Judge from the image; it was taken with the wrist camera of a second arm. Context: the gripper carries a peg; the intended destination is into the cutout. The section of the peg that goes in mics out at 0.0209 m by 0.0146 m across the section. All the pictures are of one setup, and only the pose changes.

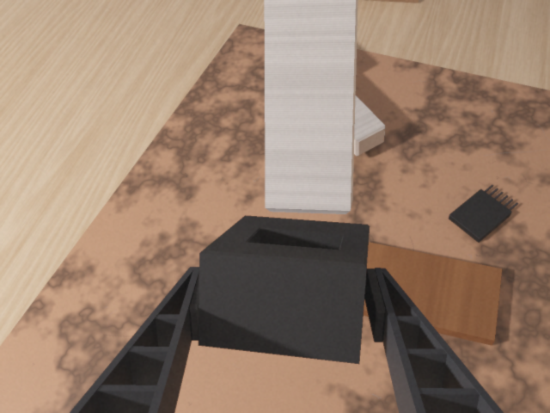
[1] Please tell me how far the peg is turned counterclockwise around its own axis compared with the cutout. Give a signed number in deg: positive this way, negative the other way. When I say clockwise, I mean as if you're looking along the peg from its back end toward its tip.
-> 0
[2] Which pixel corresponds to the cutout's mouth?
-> (296,237)

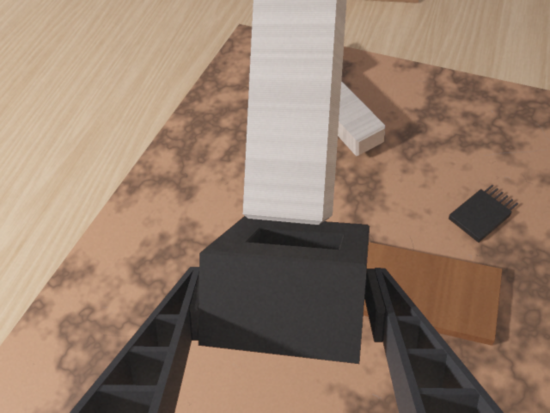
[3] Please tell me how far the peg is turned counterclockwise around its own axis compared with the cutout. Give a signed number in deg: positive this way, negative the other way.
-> -6
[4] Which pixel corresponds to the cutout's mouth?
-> (296,237)

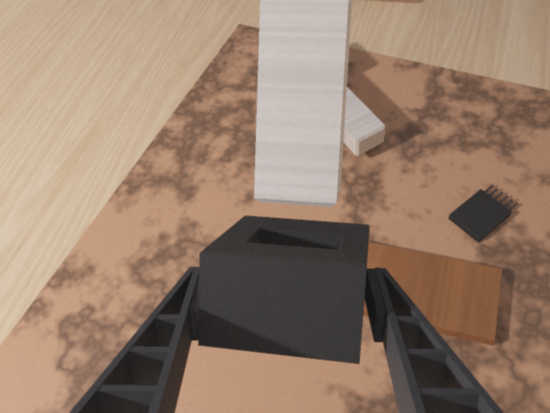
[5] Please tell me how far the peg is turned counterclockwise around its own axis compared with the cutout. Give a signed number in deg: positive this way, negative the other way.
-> 0
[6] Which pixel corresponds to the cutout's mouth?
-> (296,237)

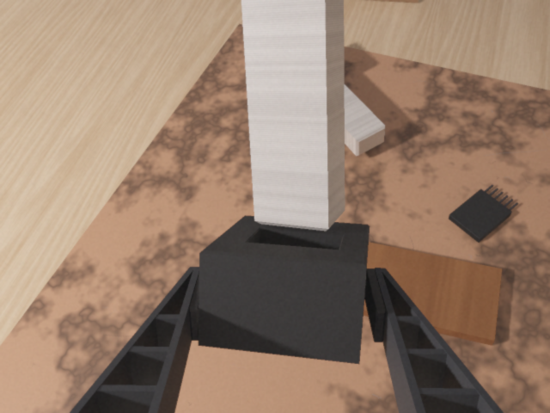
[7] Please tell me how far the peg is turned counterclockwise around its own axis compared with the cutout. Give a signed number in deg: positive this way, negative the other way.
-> -13
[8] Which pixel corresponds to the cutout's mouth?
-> (296,237)

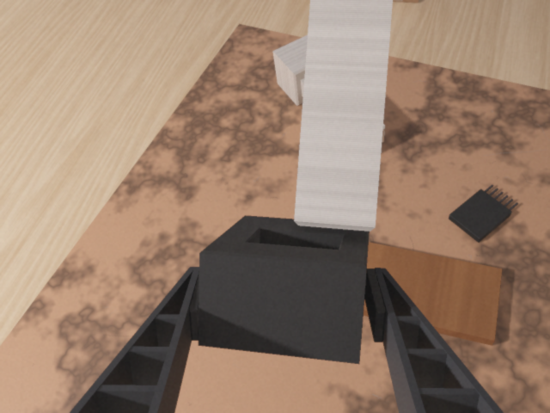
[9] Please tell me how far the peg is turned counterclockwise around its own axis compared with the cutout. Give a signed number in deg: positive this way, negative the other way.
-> 1
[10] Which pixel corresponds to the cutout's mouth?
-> (296,237)

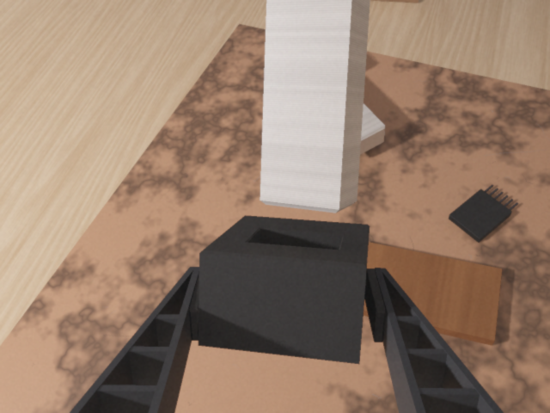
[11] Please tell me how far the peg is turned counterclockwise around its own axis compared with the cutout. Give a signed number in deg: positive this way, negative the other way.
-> -14
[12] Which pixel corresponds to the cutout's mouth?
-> (296,237)

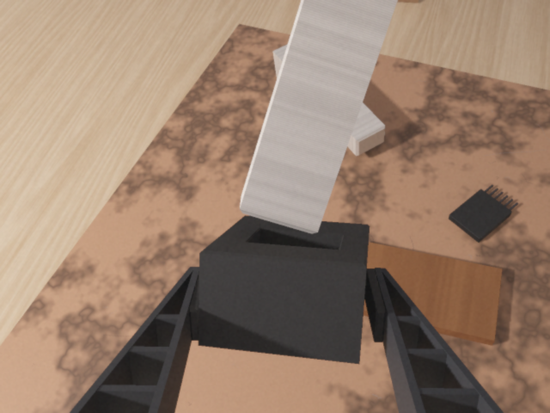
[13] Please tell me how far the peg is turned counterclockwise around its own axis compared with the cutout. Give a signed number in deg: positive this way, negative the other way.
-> 13
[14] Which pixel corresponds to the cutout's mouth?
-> (296,237)

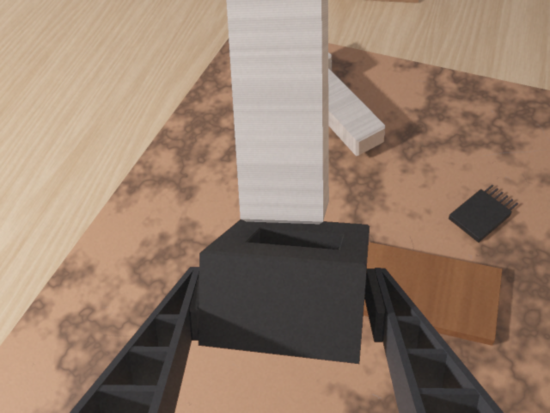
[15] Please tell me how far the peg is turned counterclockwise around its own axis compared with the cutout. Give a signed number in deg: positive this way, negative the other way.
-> 0
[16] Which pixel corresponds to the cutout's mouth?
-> (296,237)
